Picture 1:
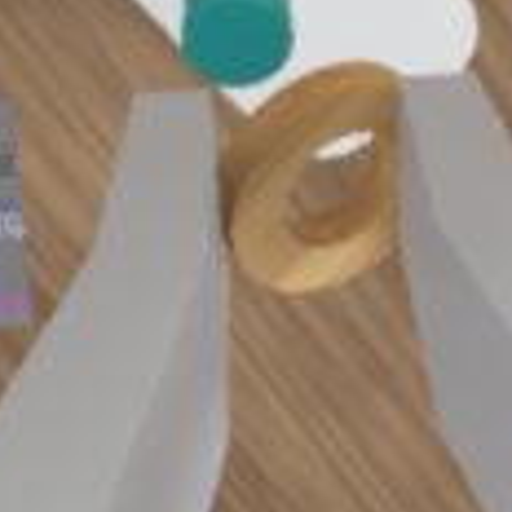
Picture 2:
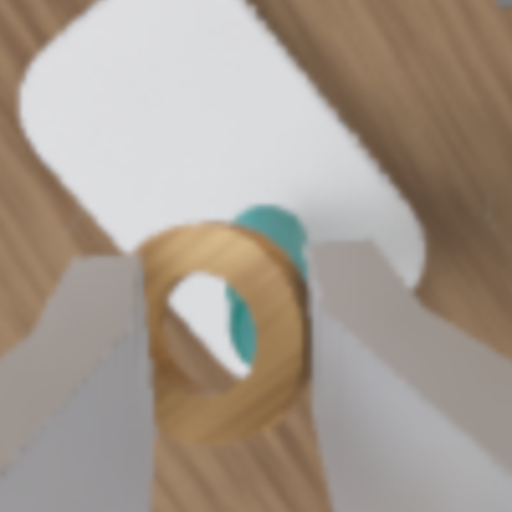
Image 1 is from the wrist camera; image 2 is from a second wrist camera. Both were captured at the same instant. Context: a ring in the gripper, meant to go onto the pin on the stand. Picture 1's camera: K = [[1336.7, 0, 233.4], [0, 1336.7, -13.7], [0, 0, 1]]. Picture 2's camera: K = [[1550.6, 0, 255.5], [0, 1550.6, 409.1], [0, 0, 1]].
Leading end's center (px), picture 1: (318, 163)
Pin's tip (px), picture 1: (238, 42)
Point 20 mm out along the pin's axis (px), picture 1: (241, 124)
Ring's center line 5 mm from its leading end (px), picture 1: (342, 190)
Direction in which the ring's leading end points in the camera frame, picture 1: [-0.46, -0.48, 0.75]
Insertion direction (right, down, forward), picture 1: [-0.01, -0.39, 0.92]
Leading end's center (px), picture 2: (218, 330)
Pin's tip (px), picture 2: (280, 332)
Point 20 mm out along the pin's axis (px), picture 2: (288, 382)
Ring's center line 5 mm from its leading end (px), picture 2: (200, 335)
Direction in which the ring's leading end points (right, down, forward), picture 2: [0.41, -0.18, 0.89]
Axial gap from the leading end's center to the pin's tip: 18.0 mm
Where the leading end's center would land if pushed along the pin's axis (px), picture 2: (216, 288)
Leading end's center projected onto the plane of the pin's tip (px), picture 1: (307, 86)
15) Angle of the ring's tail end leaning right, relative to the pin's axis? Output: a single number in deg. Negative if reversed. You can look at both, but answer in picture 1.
26
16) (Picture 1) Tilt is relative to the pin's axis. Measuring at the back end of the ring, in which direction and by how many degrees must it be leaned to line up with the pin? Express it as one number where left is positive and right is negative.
+26°
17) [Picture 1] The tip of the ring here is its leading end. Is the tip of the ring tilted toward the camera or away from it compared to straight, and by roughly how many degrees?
Toward the camera, 12°
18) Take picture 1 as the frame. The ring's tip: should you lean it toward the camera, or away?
away
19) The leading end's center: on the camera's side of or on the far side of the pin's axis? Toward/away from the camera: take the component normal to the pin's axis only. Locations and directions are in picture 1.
Far side
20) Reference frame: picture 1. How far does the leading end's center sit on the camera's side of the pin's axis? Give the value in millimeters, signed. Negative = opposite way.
-6.8
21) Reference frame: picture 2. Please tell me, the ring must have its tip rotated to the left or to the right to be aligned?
To the left.
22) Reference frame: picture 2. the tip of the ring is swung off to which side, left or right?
right
